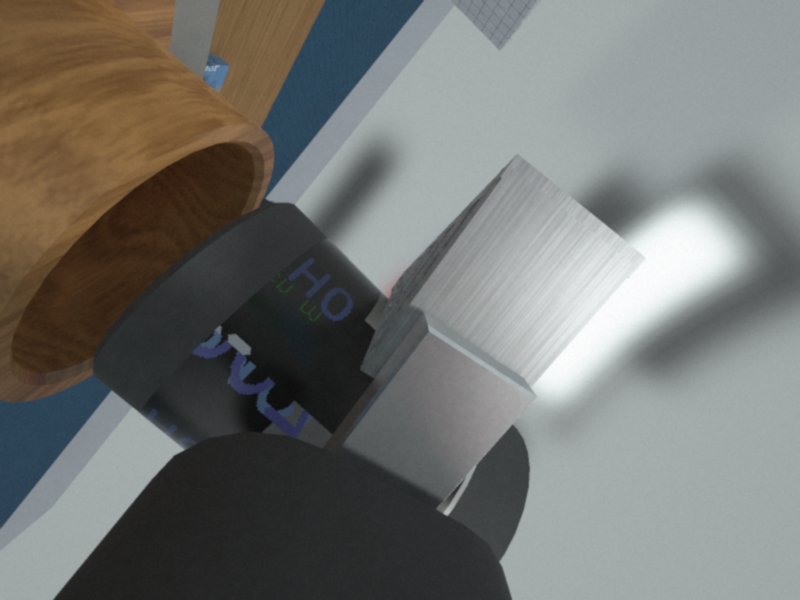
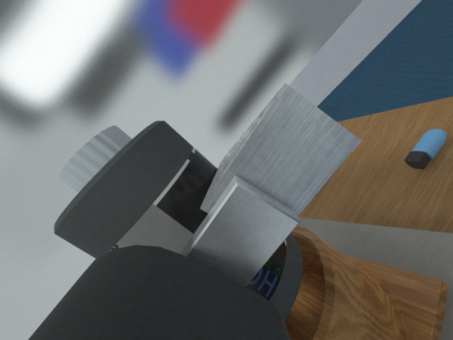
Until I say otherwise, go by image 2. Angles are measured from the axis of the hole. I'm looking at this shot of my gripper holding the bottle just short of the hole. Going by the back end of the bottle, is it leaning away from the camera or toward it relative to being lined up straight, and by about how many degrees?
Toward the camera, 5.1°
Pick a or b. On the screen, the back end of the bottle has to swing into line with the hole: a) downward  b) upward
a
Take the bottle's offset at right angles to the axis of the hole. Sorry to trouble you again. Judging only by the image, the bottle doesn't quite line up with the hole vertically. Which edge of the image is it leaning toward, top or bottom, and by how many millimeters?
Top, 1.8 mm
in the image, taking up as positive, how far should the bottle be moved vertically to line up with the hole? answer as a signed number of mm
-1.8 mm
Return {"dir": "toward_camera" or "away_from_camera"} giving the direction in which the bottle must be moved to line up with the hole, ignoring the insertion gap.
{"dir": "toward_camera"}
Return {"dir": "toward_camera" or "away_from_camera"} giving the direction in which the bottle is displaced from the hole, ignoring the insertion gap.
{"dir": "away_from_camera"}
